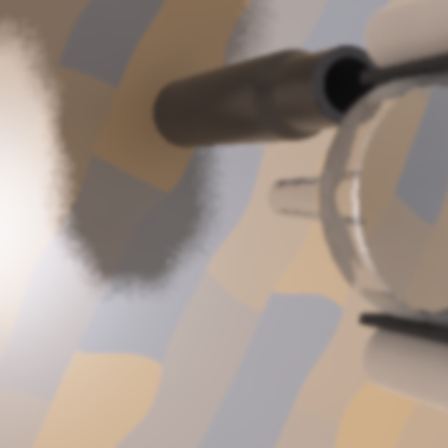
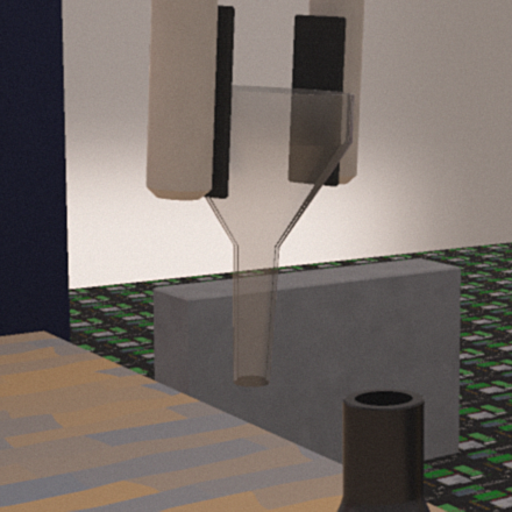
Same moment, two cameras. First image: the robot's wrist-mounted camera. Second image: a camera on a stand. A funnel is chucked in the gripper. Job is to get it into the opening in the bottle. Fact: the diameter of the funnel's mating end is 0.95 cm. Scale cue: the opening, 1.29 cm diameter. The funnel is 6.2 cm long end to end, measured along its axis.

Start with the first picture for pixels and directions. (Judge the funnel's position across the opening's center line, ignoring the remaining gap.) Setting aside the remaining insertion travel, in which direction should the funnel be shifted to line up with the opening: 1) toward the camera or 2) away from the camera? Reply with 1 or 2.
2

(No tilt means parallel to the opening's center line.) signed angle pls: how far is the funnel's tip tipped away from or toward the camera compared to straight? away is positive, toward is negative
-2°

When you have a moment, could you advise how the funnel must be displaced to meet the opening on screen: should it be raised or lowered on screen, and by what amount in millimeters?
Raised, 22.6 mm
